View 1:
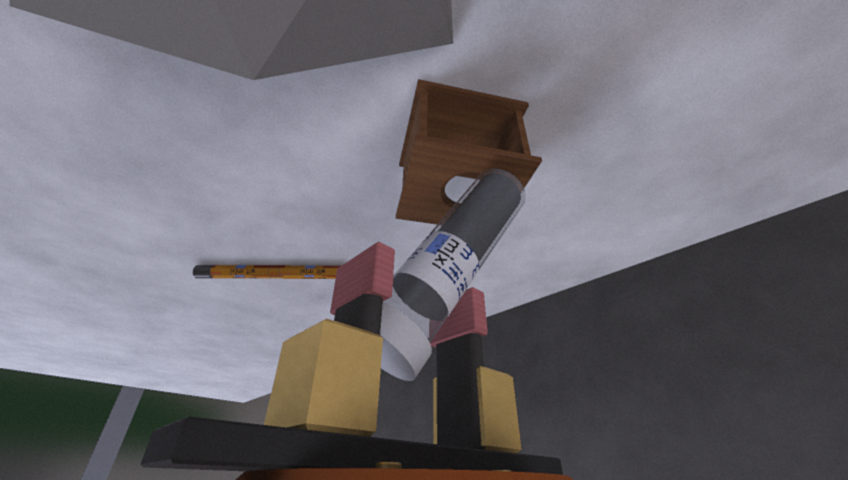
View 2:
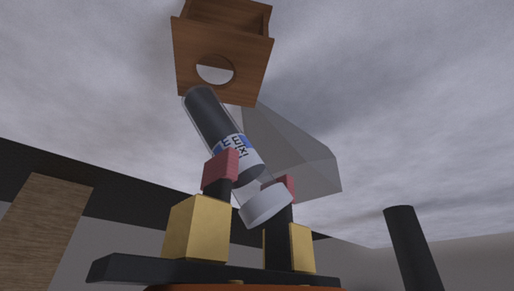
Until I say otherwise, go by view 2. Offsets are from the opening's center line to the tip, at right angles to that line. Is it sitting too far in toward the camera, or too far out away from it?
Too far out away from it

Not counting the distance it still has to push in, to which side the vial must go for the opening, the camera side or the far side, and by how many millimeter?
To the camera side, 14 mm.

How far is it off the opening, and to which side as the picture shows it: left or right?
7 mm to the left

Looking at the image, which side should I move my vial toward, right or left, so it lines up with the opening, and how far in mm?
Right, 7 mm

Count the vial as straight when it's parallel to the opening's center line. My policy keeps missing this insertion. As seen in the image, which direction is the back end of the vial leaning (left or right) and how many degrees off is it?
Right, 32 degrees
